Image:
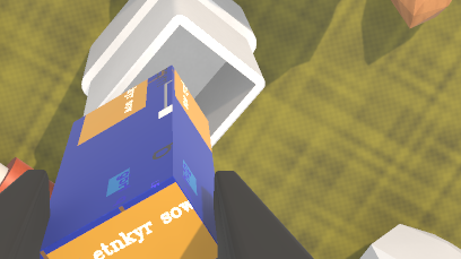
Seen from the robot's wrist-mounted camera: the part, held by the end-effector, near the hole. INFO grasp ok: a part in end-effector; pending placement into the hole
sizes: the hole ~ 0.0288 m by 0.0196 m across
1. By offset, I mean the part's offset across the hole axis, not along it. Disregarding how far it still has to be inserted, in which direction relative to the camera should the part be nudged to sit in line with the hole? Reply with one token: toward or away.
toward
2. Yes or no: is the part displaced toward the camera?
No
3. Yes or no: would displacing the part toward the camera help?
Yes
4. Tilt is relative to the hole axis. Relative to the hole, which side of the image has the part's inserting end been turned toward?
Right
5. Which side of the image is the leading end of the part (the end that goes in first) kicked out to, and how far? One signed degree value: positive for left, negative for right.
-2°
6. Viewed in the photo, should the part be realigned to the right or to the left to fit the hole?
Right
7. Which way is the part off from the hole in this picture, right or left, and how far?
Left, 6.3 mm
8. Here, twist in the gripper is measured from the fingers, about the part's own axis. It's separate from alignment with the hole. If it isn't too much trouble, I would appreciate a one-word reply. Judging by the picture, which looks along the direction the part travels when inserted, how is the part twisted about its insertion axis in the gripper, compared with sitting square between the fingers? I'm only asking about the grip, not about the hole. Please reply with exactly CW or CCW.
CCW
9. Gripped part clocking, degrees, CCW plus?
+32°
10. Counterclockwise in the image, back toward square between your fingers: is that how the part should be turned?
No
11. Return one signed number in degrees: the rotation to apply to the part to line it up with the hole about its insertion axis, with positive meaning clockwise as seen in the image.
-19
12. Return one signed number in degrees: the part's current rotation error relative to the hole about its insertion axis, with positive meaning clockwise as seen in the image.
19
